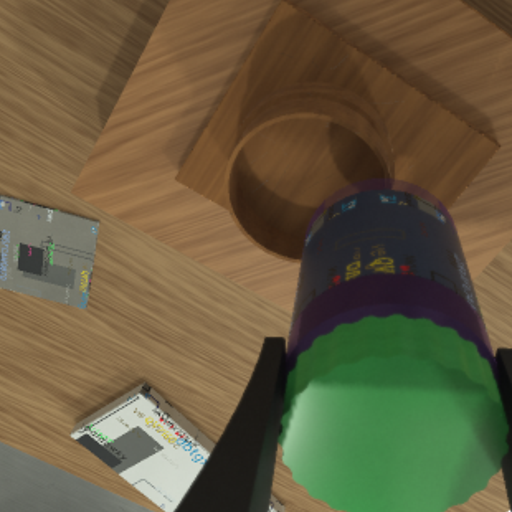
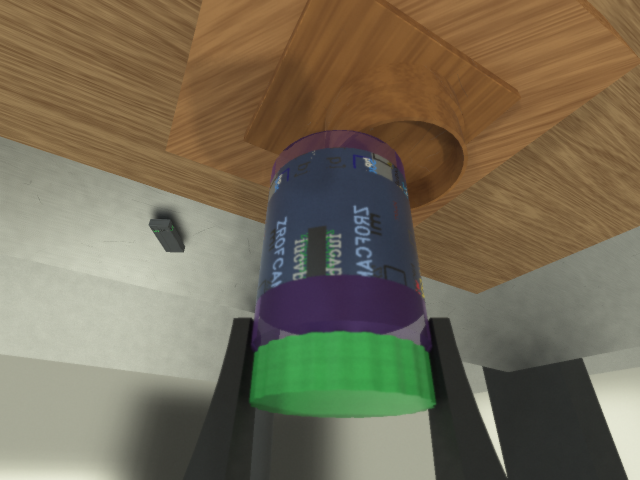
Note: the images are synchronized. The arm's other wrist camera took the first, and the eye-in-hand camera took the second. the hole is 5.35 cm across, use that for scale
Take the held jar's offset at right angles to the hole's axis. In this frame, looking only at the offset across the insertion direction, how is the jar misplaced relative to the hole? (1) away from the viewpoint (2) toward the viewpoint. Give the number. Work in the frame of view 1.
1
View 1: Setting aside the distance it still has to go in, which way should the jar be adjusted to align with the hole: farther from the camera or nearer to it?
Nearer
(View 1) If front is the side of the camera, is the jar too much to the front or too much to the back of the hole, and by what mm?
Too much to the back, 10.8 mm.
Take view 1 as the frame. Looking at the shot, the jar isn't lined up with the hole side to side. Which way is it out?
Right
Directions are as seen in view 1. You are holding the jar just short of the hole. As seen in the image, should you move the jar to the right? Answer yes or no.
No
